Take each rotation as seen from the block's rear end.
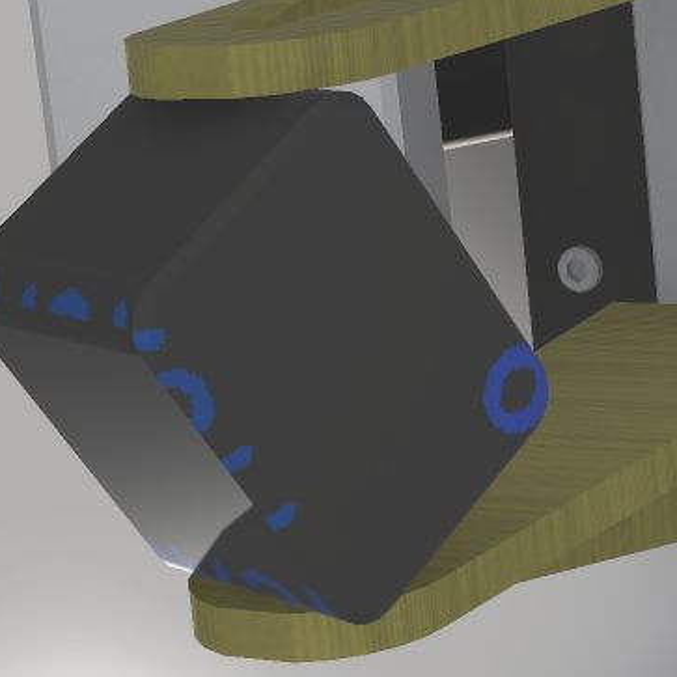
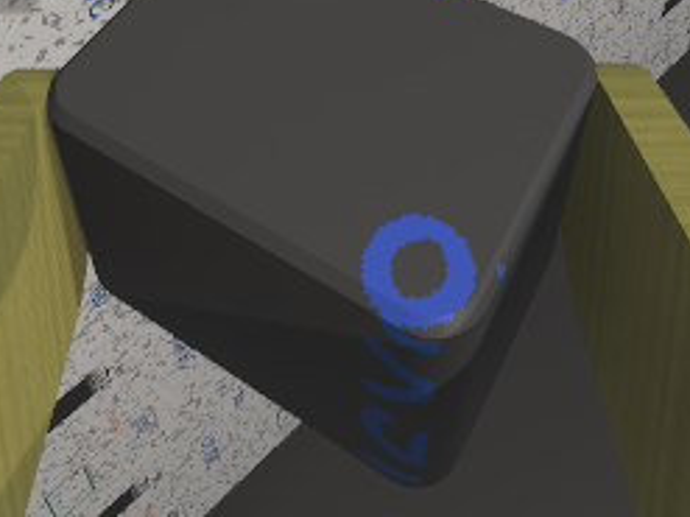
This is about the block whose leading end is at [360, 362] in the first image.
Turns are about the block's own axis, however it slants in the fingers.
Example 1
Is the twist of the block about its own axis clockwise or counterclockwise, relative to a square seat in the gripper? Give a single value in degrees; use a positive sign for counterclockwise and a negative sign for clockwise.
-32

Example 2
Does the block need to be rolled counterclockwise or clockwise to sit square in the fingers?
counterclockwise

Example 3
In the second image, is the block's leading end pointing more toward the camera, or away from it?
away
